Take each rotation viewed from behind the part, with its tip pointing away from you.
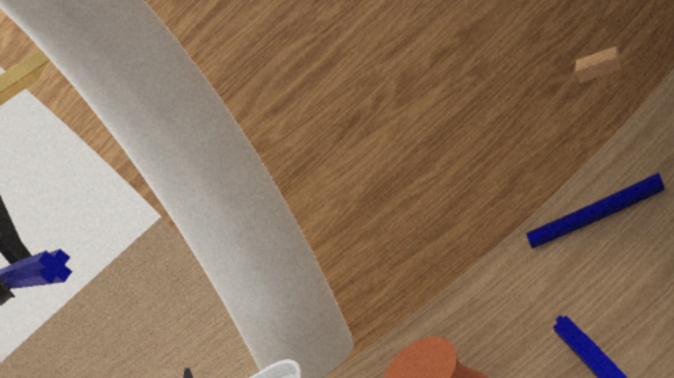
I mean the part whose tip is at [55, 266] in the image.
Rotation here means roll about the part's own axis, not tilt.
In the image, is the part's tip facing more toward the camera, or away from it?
Toward

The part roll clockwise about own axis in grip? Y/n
Yes
